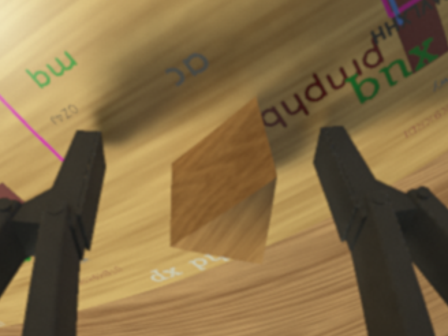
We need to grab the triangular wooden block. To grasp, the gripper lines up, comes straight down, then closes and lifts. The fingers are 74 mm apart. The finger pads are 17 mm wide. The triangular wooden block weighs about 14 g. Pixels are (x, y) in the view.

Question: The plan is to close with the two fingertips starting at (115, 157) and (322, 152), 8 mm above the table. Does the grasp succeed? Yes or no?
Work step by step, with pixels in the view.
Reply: Way in: clear.
The fingers overlap it by 32 mm from their tips.
Width at the pads: 26 mm
Once gripped, the pads press on it about 25° from head-on.
Weight: about 14 g
Center of mass: (229, 188), 4 mm horizontally from the middle of where it's gripped
The pads can hold that.
Answer: Yes
